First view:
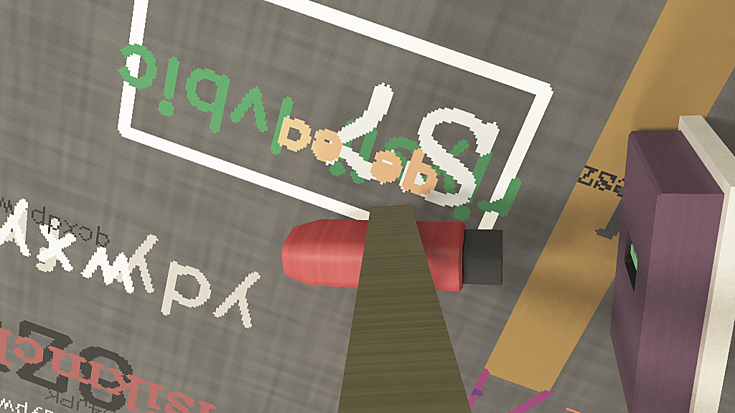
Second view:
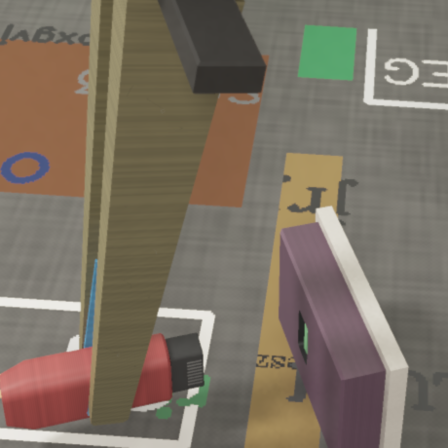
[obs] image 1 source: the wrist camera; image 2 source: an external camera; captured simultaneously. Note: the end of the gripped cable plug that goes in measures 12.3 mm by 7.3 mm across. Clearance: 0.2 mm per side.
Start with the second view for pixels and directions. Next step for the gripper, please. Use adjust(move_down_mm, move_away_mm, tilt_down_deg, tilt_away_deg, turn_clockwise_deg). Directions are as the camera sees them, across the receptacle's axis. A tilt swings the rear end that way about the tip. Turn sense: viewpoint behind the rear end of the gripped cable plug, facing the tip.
adjust(0.0, 0.0, 0, 0, 0)
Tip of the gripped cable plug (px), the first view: (502, 256)
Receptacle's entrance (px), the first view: (630, 259)
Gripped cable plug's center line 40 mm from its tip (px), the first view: (317, 251)
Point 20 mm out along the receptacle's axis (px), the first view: (529, 257)
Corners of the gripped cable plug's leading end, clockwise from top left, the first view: (502, 227), (502, 256), (502, 287), (502, 257)
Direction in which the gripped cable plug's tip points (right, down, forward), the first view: [0.98, 0.02, -0.19]
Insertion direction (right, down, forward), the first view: [0.98, 0.01, -0.19]
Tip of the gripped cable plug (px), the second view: (200, 359)
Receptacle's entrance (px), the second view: (302, 337)
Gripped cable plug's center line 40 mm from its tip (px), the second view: (30, 394)
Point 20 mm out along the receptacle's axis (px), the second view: (223, 354)
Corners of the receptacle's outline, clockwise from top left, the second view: (298, 308), (308, 330), (306, 367), (297, 344)
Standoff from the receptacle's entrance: 25.5 mm
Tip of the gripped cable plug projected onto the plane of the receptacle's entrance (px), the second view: (302, 337)
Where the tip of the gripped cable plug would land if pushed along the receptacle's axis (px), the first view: (630, 259)

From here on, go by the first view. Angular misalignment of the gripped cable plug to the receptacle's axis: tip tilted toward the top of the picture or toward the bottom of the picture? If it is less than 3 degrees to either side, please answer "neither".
neither
